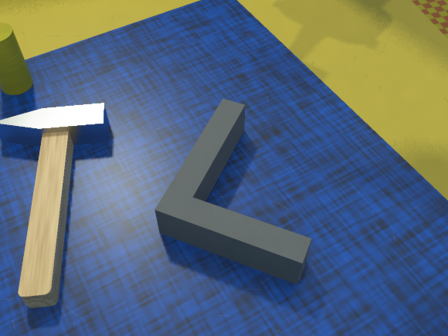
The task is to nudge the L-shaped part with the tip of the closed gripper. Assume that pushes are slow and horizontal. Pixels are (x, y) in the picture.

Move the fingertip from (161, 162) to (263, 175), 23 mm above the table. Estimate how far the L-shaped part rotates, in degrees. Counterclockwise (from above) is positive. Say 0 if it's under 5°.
-42
